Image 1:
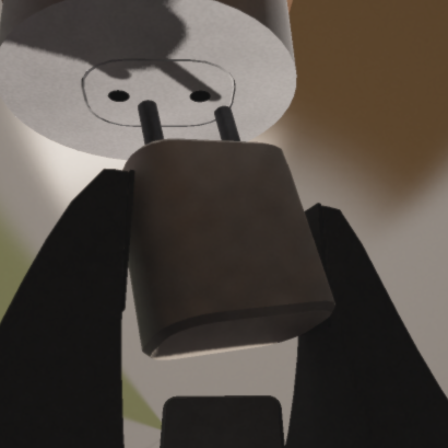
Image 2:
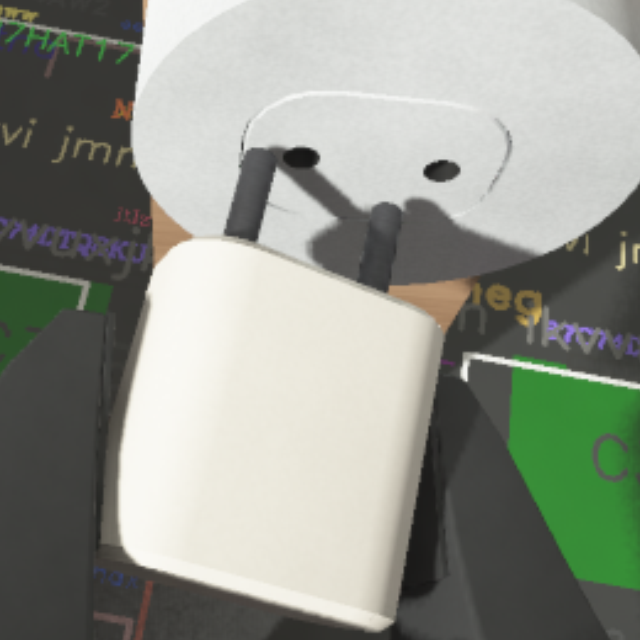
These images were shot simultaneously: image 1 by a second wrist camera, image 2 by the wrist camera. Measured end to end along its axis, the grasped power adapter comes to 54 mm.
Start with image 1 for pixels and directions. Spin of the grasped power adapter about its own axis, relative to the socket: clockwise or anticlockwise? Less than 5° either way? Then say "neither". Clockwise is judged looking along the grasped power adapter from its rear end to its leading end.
clockwise
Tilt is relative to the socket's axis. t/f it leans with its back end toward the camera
true
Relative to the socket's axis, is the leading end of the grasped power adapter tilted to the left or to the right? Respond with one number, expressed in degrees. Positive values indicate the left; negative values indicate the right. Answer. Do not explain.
+9.7
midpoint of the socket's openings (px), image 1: [159, 96]
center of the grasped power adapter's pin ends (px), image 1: [185, 107]
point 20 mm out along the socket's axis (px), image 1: [160, 173]
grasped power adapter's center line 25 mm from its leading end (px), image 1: [208, 200]
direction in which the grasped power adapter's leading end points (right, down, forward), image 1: [-0.23, -0.86, 0.46]
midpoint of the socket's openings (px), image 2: [371, 164]
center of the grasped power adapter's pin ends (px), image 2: [326, 182]
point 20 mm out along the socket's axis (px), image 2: [371, 297]
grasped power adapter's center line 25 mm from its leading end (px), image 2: [285, 356]
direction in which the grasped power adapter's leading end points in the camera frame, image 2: [0.22, -0.92, 0.32]
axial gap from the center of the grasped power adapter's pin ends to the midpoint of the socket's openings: 3.2 mm
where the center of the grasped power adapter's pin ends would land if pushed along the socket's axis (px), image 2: [327, 161]
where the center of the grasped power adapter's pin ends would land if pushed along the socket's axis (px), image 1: [185, 95]
